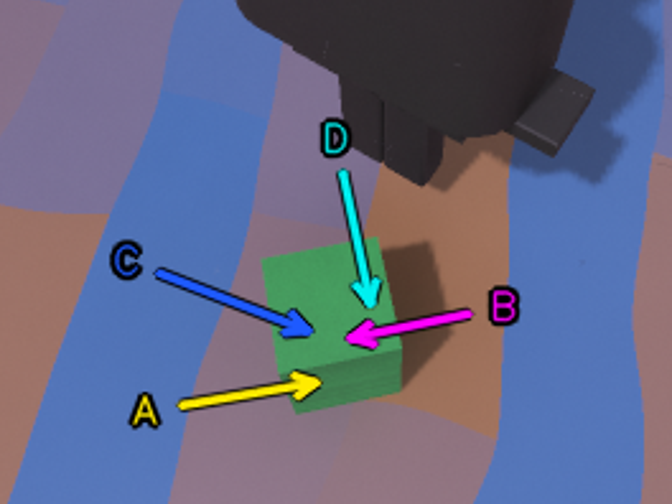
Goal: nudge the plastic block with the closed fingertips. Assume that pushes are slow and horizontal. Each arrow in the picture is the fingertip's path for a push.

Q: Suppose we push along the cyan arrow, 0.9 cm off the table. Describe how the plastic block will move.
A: It slides, and turns clockwise by about 35° (seen from above).
